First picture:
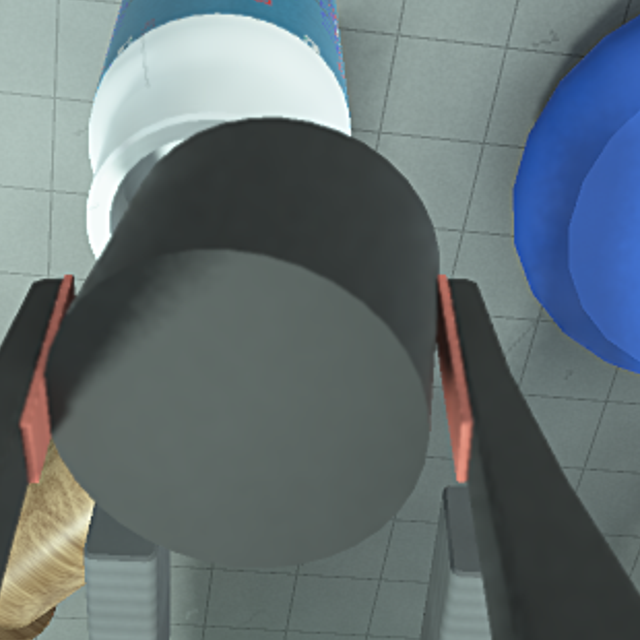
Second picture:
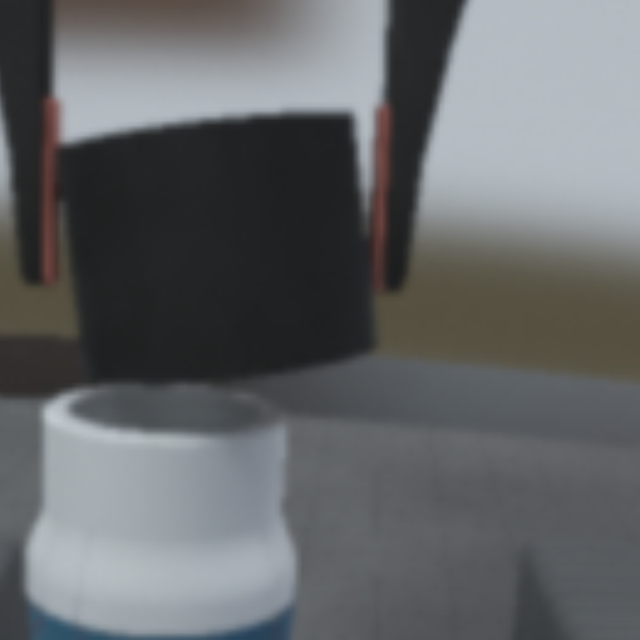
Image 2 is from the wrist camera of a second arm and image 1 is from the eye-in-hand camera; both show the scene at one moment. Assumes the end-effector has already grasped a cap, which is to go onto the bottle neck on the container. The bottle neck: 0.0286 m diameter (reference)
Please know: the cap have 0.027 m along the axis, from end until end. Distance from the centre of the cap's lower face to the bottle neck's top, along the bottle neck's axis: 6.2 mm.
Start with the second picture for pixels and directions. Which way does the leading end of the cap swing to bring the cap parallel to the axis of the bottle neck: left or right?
left
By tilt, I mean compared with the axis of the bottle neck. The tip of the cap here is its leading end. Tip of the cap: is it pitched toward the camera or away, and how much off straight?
Toward, 4°
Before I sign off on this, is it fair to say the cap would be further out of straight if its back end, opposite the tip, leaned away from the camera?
Yes
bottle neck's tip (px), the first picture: (214, 227)
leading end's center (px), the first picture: (281, 260)
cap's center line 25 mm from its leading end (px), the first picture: (237, 404)
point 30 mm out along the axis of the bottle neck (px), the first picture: (200, 411)
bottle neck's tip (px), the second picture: (165, 408)
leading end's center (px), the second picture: (231, 360)
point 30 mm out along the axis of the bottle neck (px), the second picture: (175, 153)
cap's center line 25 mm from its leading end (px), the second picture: (206, 147)
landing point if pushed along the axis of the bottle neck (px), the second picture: (228, 411)
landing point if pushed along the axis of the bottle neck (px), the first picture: (280, 228)
